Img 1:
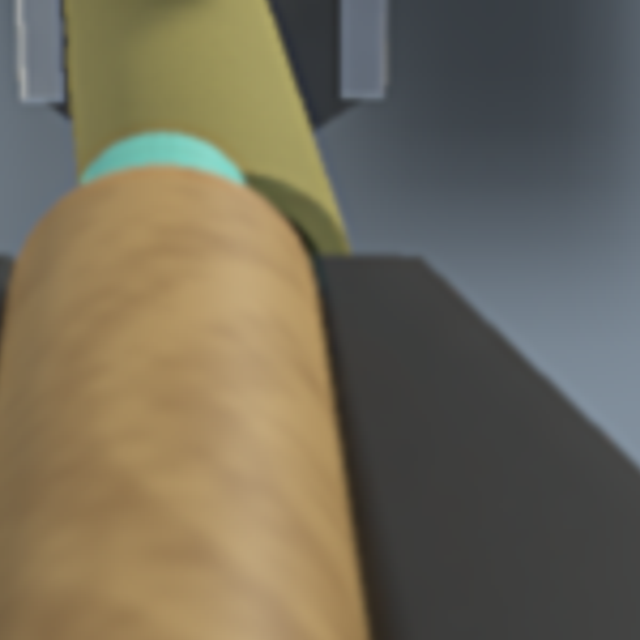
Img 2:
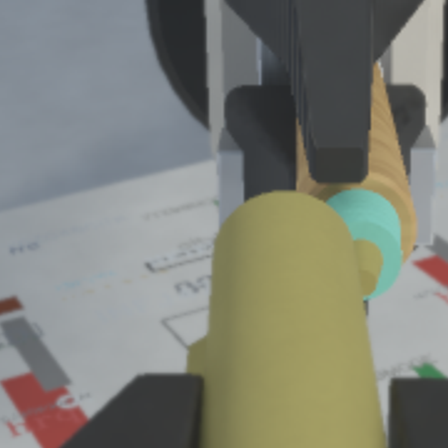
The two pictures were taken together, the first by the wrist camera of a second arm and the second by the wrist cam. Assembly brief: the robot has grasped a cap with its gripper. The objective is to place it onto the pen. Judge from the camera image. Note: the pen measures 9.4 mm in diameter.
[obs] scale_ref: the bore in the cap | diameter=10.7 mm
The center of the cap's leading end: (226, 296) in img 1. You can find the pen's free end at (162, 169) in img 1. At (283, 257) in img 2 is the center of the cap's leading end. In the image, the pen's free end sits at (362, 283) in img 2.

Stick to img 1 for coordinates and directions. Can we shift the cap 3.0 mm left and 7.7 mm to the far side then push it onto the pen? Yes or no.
No. That move goes the wrong way. Swing the cap's rear end 4 deg right, pivoting on its leading end. Shift the cap 3.0 mm left and 7.7 mm to the near side. Then guide it straight on.
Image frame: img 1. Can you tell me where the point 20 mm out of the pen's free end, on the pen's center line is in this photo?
(162, 44)
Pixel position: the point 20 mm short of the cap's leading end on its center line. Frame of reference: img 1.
(194, 148)
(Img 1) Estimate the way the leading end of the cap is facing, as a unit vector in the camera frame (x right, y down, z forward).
[0.07, 0.41, -0.91]
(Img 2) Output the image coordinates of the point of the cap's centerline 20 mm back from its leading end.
(288, 354)
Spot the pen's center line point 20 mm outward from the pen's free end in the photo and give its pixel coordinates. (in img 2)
(371, 367)
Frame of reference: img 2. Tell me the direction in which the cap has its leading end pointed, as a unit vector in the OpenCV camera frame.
[-0.01, -0.46, 0.89]
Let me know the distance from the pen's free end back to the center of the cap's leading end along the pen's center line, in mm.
1.6
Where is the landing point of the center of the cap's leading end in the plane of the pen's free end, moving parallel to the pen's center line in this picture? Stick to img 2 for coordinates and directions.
(284, 252)
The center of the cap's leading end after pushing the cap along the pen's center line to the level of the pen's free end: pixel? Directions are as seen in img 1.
(227, 309)
